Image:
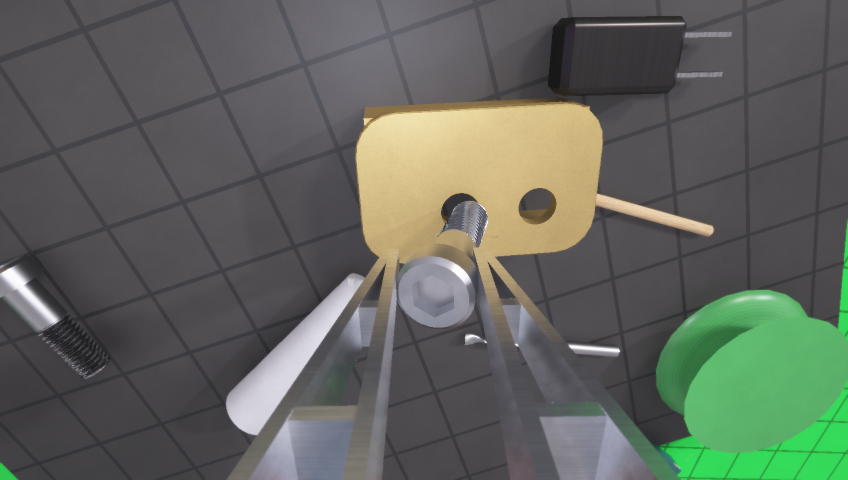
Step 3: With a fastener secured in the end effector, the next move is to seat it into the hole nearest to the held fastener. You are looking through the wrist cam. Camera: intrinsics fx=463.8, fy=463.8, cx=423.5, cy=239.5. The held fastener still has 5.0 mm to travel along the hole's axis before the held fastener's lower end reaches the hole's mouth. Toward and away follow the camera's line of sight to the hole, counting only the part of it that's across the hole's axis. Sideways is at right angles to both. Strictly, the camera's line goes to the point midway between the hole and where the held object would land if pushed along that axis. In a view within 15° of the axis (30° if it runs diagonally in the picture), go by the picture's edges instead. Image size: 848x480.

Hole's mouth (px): [460, 211]
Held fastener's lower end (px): [470, 217]
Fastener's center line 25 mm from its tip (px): [455, 249]
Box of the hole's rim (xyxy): [441, 193, 479, 229]
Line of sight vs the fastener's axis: 22°
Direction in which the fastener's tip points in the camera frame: [0.25, -0.39, 0.89]
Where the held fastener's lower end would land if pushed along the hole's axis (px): [467, 212]
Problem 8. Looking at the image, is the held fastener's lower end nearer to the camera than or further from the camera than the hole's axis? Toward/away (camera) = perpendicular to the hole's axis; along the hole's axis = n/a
Further
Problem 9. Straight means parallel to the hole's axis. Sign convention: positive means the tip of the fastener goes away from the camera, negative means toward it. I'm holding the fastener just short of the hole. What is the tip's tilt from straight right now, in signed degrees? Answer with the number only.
10
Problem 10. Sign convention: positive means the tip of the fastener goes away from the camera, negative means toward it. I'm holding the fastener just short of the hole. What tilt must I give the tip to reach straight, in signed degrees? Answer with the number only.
-10
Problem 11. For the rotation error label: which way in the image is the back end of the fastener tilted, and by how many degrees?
Left, 18°
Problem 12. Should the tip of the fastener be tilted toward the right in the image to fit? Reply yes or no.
no
